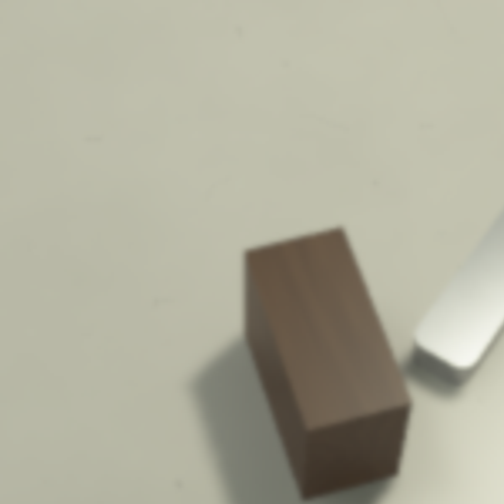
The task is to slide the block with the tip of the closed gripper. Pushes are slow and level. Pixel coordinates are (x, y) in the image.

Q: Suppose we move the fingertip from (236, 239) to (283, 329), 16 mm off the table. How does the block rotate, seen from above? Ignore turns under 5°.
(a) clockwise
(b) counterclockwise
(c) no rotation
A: c
